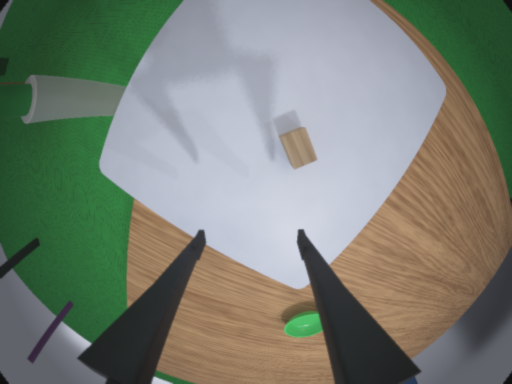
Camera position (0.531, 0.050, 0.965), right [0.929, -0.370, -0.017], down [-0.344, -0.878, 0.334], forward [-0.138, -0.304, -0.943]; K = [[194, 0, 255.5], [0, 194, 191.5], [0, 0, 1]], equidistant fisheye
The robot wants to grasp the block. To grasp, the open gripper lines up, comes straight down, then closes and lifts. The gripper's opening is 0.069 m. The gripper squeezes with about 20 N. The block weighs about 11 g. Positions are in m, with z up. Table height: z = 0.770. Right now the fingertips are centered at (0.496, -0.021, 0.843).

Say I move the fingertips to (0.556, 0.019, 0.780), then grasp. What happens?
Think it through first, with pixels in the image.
Open fingertips: (260, 147) and (329, 148)
Their height above the table: 0.010 m
Way in: clear.
The fingers overlap it by 0.015 m from their tips.
Width at the pads: 0.029 m
Once gripped, the pads press on it about 5° from head-on.
Weight: about 11 g
Center of mass: (297, 147), 0.000 m horizontally from the middle of where it's gripped
The pads can hold that.
Answer: It's held firmly, and lifts cleanly.

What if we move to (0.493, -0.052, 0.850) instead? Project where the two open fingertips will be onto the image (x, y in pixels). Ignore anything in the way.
(219, 272) and (304, 271)

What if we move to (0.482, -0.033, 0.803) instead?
(209, 228) and (279, 228)

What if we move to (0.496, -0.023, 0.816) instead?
(214, 221) and (292, 221)

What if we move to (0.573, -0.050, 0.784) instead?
(299, 204) and (358, 202)
